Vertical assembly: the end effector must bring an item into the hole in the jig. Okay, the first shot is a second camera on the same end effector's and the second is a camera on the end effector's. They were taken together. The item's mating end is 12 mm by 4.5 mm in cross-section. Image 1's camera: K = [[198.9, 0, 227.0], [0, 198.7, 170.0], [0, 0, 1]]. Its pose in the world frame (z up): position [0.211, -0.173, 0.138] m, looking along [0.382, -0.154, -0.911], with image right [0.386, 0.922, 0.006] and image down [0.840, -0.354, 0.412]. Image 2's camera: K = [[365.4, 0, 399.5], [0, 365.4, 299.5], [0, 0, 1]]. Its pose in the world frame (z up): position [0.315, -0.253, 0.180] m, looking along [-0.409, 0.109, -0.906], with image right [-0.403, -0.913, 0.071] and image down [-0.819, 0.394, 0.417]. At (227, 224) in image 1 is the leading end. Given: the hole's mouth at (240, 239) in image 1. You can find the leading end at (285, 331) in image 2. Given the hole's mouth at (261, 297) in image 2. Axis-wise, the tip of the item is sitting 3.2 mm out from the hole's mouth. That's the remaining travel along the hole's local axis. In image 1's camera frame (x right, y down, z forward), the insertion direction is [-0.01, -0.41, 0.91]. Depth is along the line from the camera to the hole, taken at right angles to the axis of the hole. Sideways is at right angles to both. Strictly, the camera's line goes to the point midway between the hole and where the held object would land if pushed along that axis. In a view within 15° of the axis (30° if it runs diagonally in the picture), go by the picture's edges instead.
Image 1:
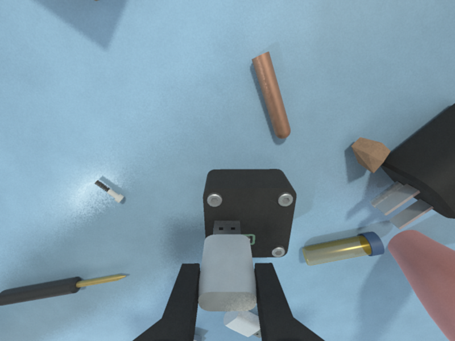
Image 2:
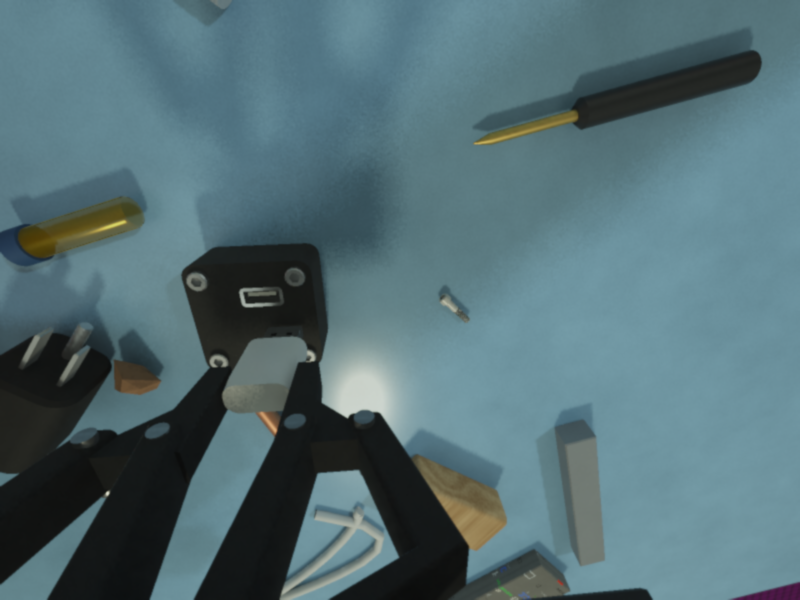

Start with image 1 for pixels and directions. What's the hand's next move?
Move the item 6 mm right and 13 mm farther from the camera. Then guide it straight in.
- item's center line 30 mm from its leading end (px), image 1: (227, 282)
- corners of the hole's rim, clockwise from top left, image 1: (228, 236), (253, 235), (252, 243), (228, 243)
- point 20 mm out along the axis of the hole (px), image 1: (244, 273)
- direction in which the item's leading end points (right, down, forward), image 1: [-0.01, -0.41, 0.91]
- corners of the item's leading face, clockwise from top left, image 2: (267, 327), (302, 325), (303, 336), (270, 338)
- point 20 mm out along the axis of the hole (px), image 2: (244, 324)
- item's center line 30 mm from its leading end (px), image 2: (263, 383)
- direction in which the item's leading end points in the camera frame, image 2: [-0.07, -0.42, 0.91]
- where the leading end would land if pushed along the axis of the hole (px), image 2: (287, 327)
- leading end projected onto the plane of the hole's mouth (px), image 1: (227, 219)
